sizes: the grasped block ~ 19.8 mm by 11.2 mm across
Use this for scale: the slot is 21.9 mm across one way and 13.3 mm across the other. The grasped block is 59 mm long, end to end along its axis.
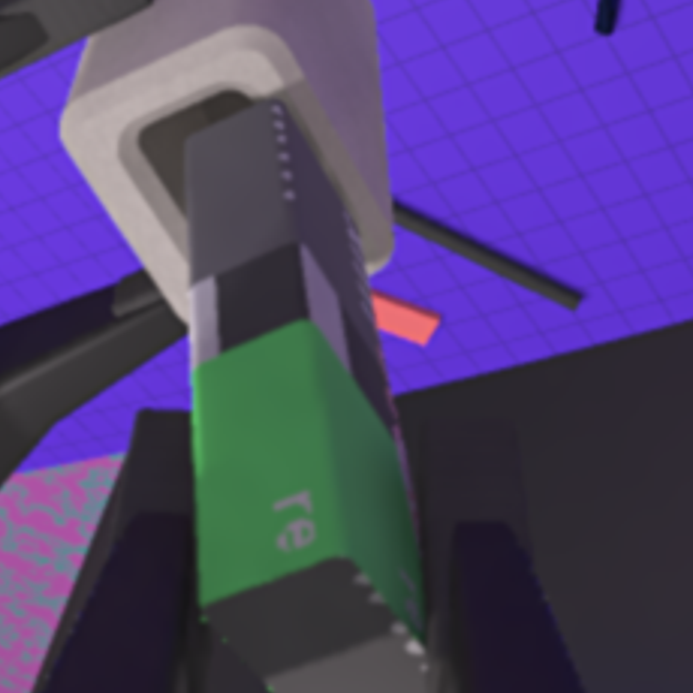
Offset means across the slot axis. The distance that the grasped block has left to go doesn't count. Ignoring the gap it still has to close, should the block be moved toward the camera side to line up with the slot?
No

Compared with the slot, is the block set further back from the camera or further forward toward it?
Further forward

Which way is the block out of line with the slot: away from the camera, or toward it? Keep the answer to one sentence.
It is out of line toward the camera.

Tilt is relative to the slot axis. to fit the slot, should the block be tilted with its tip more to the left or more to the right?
right

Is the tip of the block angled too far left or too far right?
Too far left

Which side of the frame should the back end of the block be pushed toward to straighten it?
Left

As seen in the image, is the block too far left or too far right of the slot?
Too far right

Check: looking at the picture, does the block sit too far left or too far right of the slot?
Too far right

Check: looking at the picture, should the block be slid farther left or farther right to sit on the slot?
Farther left

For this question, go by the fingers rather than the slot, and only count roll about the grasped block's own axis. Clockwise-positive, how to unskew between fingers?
+27°

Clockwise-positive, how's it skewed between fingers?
-27°
